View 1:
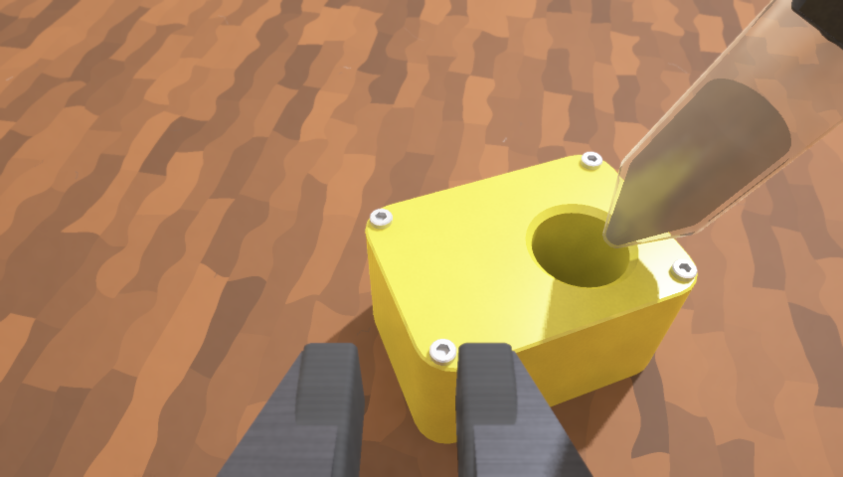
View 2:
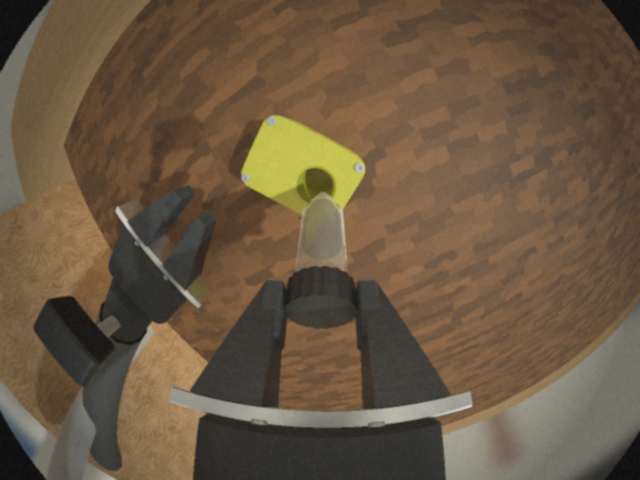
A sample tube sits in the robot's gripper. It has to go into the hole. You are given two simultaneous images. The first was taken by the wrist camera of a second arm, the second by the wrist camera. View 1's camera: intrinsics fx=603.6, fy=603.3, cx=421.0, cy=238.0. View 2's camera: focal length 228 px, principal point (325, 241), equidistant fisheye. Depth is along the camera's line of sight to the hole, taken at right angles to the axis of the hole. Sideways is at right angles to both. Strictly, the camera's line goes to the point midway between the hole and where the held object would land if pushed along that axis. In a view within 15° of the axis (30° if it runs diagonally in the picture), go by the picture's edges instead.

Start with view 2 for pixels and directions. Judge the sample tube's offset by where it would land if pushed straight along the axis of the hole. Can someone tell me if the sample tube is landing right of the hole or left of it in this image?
It's landing right of it.
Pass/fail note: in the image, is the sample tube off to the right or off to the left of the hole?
Off to the right
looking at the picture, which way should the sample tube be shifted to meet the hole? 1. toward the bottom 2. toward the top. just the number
2
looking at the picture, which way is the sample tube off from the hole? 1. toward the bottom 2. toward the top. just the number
1
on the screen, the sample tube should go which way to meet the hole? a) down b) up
b
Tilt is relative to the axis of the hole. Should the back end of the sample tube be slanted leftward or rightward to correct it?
It should be slanted leftward.
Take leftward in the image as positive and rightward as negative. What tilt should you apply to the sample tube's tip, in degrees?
-4°
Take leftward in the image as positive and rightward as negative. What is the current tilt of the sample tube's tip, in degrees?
4°
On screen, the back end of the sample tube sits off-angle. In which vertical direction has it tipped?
Down
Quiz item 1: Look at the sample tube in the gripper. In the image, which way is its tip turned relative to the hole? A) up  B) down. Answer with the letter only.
A
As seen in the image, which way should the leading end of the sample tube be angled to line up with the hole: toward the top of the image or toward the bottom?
bottom
